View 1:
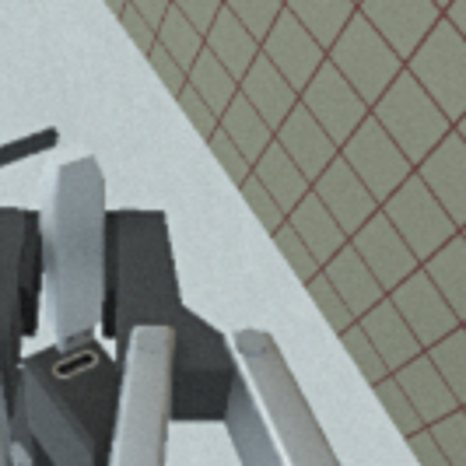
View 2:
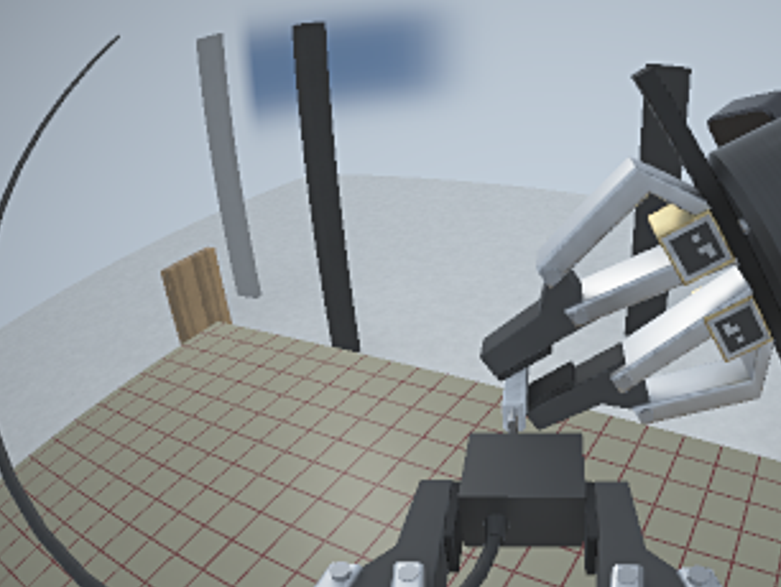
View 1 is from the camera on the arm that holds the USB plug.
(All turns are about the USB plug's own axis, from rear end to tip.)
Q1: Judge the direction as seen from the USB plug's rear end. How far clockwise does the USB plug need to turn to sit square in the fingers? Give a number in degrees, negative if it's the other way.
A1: 31

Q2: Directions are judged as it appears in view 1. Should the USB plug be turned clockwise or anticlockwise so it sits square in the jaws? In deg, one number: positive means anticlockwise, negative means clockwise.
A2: -31

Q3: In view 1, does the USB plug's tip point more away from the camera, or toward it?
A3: away

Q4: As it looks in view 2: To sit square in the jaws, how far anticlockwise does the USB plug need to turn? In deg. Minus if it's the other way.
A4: 31
